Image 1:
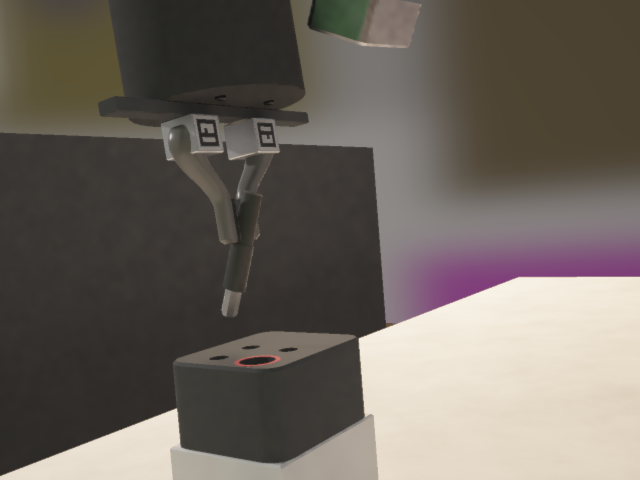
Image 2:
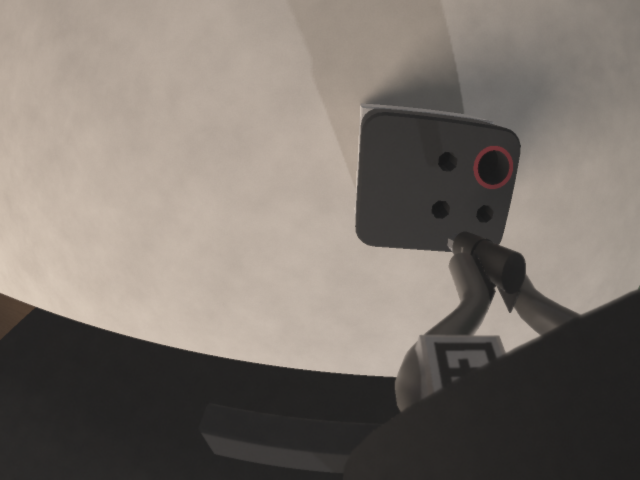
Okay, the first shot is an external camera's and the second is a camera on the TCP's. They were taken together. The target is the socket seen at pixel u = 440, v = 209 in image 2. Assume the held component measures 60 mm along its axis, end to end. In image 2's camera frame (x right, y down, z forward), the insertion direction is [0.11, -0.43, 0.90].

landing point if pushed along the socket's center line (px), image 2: x=446, y=227
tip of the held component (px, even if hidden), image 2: x=455, y=242
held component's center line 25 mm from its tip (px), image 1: x=238, y=265
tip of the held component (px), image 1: x=228, y=315
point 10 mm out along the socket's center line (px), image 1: x=249, y=326
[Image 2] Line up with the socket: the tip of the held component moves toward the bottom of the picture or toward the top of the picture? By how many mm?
8.4 mm up
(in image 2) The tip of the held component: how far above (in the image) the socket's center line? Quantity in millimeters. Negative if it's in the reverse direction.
-8.4
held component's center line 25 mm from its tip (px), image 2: x=473, y=251
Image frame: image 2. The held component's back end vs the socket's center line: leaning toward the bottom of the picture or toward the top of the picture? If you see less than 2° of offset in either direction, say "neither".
up
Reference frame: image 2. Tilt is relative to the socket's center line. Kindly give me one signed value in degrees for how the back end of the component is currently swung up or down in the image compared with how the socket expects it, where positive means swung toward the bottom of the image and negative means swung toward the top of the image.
-18°
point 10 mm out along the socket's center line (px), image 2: x=445, y=217
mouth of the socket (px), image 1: x=250, y=347
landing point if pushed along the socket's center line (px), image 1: x=231, y=348
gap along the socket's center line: 16.2 mm
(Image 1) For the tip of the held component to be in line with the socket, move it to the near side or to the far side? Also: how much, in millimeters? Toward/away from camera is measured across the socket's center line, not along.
2.2 mm to the near side
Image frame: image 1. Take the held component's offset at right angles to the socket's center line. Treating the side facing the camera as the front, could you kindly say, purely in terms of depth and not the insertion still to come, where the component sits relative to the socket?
Behind it
